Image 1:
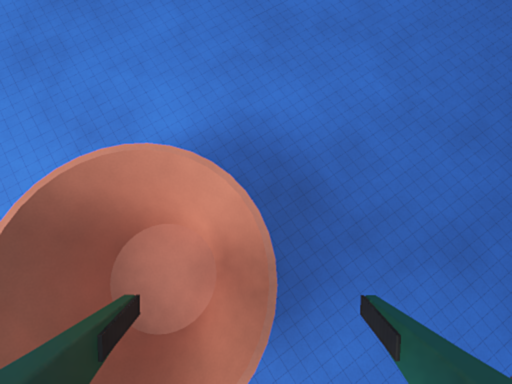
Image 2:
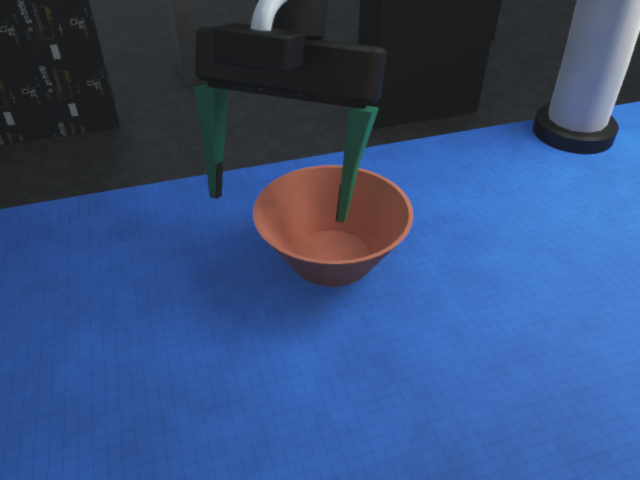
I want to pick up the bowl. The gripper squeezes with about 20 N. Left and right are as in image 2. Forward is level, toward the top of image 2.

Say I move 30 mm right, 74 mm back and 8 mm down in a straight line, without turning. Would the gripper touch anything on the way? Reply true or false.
true
